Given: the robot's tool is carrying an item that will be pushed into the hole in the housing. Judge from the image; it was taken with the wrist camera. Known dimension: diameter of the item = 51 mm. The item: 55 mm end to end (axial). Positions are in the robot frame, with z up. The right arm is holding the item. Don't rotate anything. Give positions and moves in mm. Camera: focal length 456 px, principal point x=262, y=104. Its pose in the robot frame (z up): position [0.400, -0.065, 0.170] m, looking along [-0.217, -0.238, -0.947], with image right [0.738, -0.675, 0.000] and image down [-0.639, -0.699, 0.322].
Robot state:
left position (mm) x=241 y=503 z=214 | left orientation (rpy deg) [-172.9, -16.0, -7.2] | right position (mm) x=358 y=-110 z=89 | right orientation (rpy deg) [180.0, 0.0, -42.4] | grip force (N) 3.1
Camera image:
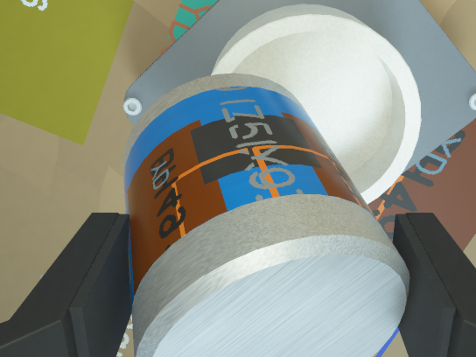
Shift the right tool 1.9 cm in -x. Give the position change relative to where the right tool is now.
x=-19 y=0 z=0
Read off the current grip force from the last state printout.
3.1 N
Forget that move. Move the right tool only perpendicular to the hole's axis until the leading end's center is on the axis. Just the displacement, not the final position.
x=21 y=-14 z=0
